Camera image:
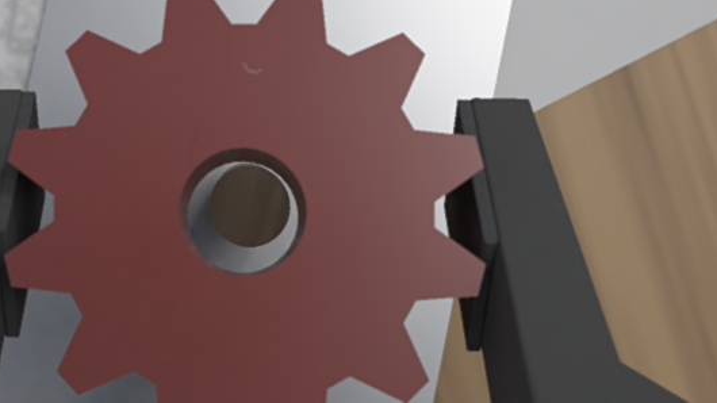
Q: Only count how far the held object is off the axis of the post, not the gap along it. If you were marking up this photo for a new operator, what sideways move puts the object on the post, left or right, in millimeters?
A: Right, 1.1 mm
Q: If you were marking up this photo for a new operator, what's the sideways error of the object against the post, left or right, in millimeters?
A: Left, 1.1 mm
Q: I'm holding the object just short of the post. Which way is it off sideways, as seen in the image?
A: Left.
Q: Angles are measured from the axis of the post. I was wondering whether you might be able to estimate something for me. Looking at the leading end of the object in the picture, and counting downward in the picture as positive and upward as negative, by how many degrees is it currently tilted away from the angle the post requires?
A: +4°
